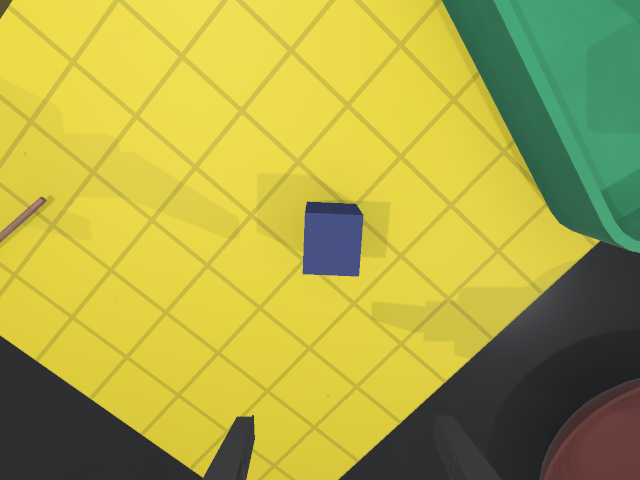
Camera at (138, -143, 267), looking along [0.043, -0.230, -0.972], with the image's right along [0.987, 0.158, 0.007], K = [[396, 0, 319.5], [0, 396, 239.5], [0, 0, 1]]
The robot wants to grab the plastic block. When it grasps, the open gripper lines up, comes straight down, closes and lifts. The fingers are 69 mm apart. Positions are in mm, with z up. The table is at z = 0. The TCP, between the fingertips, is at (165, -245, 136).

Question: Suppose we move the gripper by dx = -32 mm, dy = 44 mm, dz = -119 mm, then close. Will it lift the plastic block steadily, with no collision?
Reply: No

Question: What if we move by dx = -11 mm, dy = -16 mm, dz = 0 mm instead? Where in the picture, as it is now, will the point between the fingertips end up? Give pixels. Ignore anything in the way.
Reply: (308, 457)

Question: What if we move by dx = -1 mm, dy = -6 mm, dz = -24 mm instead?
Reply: (335, 400)

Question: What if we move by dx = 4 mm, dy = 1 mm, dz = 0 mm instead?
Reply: (356, 425)

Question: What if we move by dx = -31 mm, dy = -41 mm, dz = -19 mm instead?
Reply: (259, 464)

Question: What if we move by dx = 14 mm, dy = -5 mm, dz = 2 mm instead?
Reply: (379, 445)

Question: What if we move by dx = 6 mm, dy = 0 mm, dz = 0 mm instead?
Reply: (360, 428)

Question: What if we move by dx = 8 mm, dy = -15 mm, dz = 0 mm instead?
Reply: (356, 462)

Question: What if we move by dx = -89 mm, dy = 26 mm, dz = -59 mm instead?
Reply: (171, 278)
